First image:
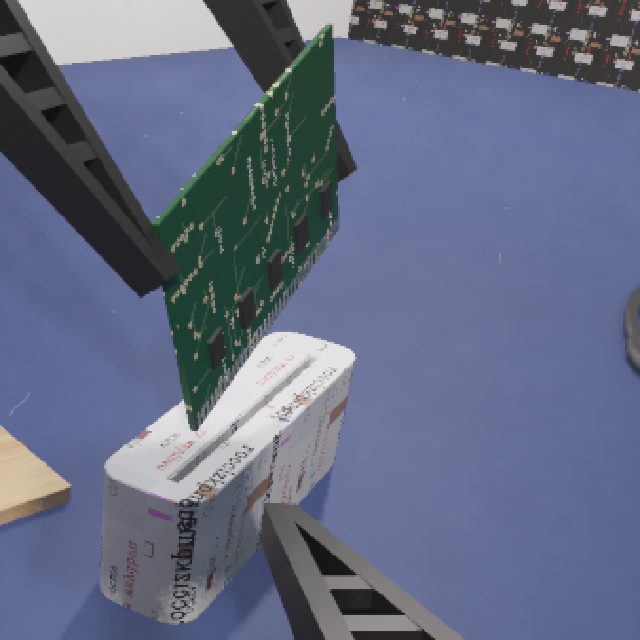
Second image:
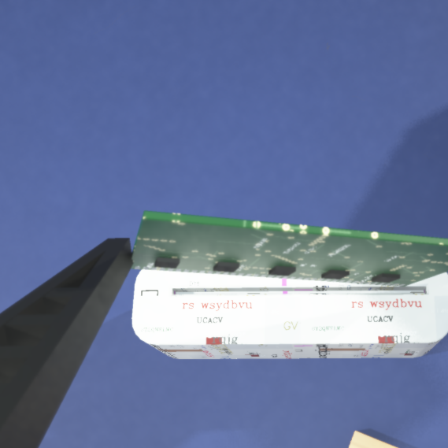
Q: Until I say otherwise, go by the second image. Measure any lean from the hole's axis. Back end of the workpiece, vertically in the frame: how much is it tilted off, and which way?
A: 4°, down

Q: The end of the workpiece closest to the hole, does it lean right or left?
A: It leans left.

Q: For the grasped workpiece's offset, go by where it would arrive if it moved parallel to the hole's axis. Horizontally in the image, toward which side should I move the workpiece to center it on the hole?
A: The right.

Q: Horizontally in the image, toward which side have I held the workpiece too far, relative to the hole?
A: The left.

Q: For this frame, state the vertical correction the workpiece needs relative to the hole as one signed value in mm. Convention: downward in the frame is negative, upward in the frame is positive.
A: +0.9 mm

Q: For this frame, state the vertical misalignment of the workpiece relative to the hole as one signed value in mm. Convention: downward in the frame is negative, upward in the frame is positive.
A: -0.9 mm
